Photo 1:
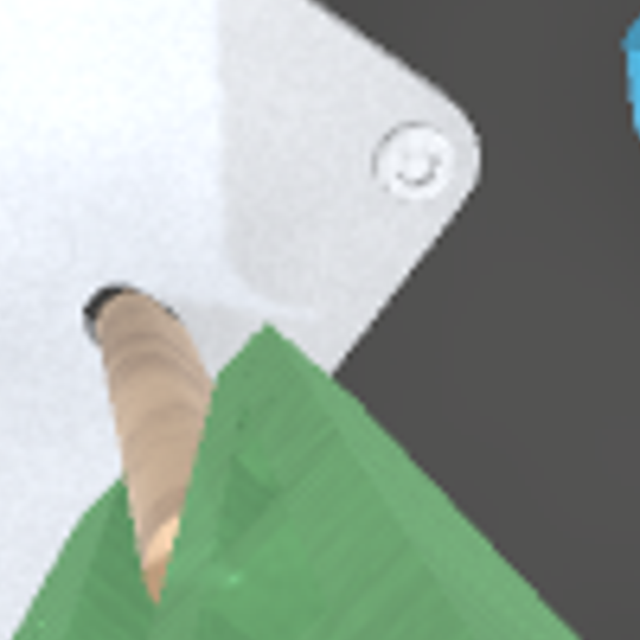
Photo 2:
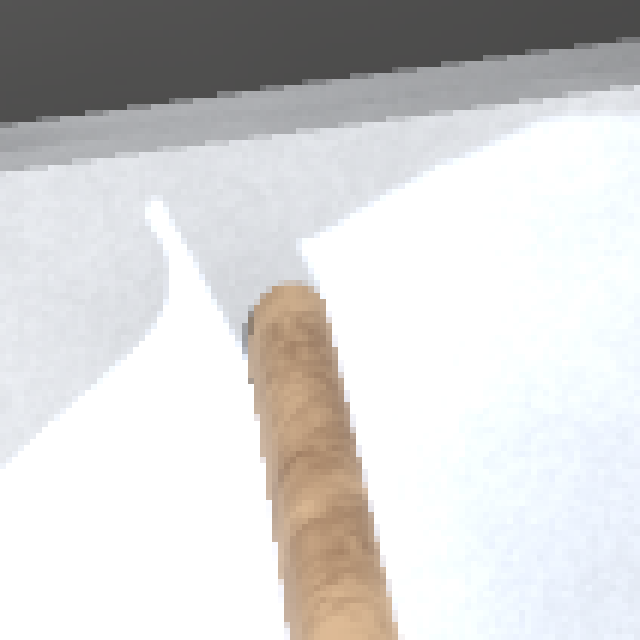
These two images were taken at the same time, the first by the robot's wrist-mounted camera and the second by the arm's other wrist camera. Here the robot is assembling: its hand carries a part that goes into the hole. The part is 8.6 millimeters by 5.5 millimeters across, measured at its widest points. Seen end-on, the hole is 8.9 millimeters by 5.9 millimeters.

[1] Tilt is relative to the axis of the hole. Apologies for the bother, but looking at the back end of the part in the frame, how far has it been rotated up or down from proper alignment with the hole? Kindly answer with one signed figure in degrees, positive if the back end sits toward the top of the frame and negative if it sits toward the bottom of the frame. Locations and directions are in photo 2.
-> -9°
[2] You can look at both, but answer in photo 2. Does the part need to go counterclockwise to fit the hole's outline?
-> Yes
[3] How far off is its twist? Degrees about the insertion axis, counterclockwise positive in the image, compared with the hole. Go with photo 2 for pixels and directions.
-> -6
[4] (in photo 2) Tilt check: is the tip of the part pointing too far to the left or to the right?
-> right
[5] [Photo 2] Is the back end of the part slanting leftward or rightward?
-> It slants leftward.
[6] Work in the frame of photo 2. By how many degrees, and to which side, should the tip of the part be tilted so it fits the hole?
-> 8° to the left
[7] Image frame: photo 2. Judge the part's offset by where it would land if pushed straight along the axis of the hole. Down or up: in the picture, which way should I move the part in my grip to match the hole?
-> down
